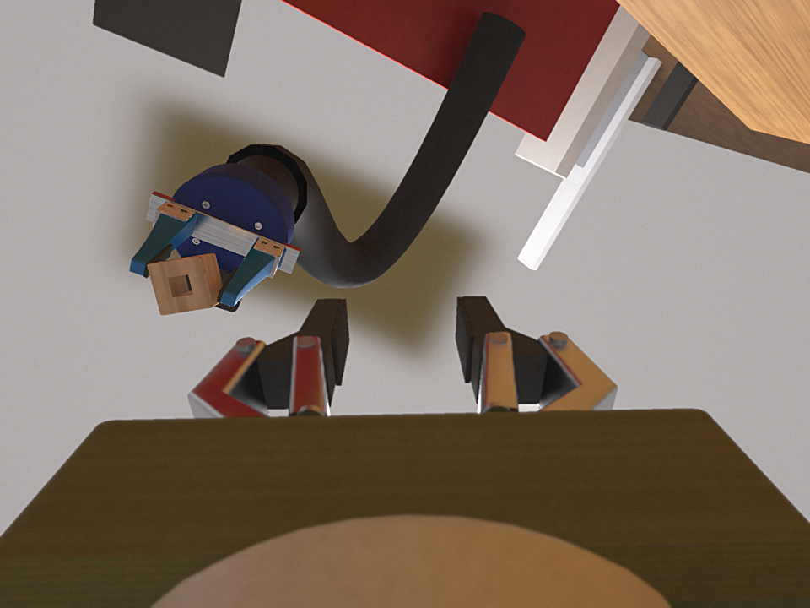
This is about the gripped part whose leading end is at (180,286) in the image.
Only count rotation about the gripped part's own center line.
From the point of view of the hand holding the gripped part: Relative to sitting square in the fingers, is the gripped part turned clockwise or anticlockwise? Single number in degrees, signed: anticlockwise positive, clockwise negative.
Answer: -32
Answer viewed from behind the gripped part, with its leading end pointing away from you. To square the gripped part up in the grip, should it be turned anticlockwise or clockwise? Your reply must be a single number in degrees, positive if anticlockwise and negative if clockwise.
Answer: 32
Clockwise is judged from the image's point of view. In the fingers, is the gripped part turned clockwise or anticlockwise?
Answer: anticlockwise
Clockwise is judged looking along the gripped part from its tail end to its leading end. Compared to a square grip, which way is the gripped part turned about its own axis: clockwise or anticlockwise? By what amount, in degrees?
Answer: clockwise, 32 degrees
